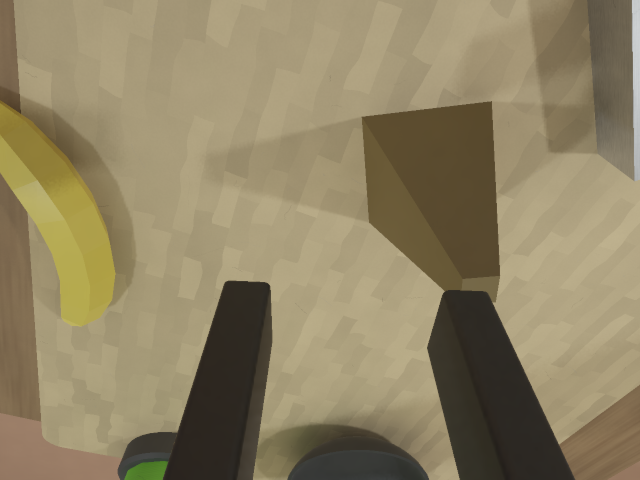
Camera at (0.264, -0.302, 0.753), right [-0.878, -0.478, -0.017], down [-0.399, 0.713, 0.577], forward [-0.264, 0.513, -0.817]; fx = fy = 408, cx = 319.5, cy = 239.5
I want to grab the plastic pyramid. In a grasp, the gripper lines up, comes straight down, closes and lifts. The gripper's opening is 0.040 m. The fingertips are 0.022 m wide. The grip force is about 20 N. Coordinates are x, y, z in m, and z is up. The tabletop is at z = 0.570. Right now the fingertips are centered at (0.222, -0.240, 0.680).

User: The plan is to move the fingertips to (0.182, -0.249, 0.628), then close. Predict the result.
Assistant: It's held firmly, and lifts cleanly.

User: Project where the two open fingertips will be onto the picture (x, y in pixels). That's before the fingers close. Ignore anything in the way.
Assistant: (397, 233) and (505, 238)

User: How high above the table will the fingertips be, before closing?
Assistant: 0.058 m

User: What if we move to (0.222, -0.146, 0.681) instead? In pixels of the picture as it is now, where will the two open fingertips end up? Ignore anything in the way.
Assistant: (165, 472) and (274, 476)
